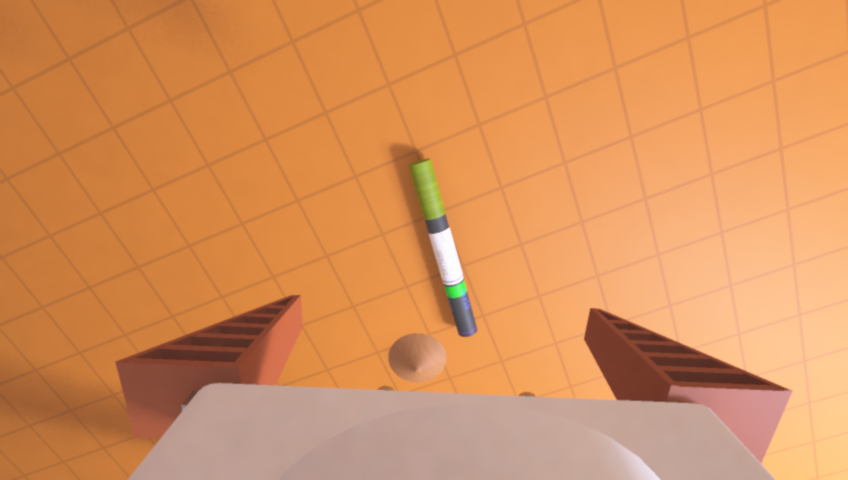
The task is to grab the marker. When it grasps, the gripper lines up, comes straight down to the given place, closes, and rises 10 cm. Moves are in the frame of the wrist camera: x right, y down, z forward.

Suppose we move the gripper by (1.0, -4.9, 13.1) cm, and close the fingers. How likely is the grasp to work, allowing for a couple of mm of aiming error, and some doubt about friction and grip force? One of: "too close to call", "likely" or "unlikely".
too close to call
